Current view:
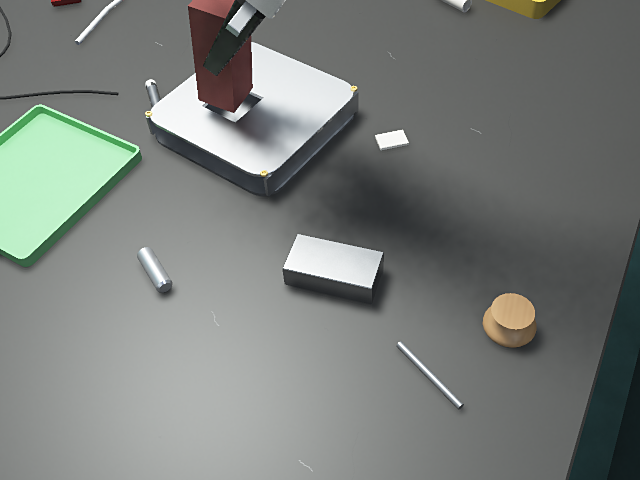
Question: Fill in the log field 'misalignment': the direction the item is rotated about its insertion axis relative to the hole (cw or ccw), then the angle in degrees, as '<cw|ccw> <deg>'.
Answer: ccw 13

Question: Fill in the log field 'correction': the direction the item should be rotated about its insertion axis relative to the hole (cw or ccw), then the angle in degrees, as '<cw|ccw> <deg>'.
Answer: cw 13

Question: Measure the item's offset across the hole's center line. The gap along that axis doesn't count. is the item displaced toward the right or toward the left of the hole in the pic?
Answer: toward the left

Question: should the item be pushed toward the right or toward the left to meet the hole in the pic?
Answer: toward the right

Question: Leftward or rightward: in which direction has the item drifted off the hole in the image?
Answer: Leftward

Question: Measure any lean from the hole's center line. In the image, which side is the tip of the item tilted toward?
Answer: Left

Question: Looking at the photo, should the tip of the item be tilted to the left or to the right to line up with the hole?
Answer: To the right.

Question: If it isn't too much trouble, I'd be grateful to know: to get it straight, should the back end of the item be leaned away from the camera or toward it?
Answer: Away

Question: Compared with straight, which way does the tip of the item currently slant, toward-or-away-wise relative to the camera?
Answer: Away from the camera

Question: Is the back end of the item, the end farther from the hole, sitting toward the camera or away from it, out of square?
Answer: Toward the camera

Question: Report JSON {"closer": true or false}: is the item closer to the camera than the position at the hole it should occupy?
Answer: {"closer": true}

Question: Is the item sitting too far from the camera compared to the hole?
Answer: No

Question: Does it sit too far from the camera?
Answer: No.
